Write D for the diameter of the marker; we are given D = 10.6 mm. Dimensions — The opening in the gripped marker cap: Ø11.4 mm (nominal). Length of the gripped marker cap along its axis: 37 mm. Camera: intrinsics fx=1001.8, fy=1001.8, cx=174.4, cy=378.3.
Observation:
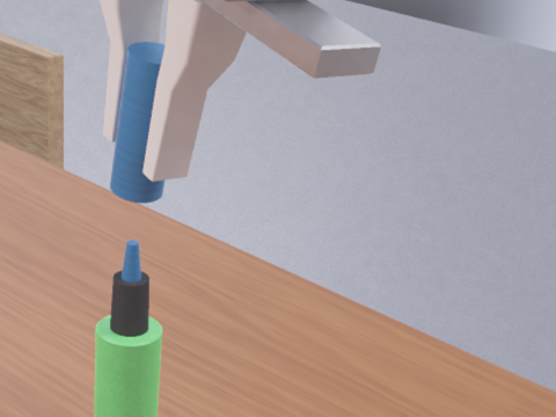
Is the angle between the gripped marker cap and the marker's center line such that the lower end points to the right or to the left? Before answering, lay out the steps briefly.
Lower end at x=136, y=190
30 mm back along its center line: x=152, y=80
If it were straight, that would be at x=141, y=75
The difference has a component of 12.0 px to the right
At about 4.1 px/mm, that's 12.0 / 4.1 = 2.9 mm
Its rear end leans asin(2.9 / 30) = 6° that way, so its lower end points to the left
=> left
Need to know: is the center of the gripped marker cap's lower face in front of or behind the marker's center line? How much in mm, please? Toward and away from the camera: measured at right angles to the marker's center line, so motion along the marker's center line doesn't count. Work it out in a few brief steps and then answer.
Lower end at x=136, y=190, marker at x=132, y=242
Gap along the axis ≈ 9.9 mm
Pushed straight on, it lands at x=134, y=225
Its miss has a component of 17.3 px away from the viewer
Scale that way ≈ 1.6 px/mm
Offset = 17.3 / 1.6 = 10.8 mm
=> behind, 10.8 mm
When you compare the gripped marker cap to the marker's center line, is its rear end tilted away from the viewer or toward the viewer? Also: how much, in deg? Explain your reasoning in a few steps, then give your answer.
If it were straight, the gripped marker cap would be seen about 68° from end-on
It's seen about 63° from end-on
Its rear end leans 68 - 63 = 5° toward the viewer, so its lower end points away from the viewer
=> toward, 5°
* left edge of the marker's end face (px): x=126, y=242
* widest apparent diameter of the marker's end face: 12 px
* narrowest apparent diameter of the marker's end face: 5 px
